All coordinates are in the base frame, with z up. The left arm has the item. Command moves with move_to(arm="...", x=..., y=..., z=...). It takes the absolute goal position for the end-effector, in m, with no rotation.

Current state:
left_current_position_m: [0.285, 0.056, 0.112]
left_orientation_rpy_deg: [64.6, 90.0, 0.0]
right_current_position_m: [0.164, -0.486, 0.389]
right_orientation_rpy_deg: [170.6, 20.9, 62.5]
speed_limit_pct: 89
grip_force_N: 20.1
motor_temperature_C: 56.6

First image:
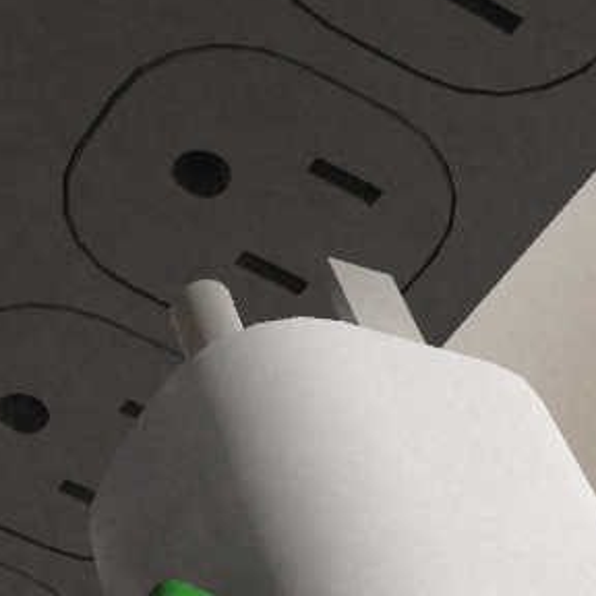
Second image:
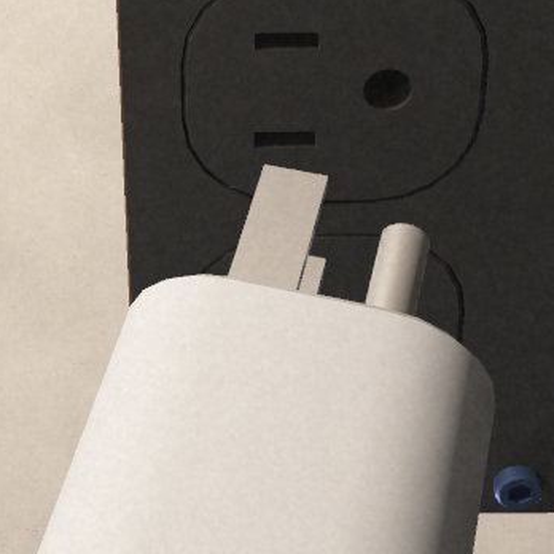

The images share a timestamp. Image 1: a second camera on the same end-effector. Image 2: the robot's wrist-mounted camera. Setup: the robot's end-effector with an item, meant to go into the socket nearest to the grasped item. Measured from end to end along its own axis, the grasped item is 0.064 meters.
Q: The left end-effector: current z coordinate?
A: 0.112
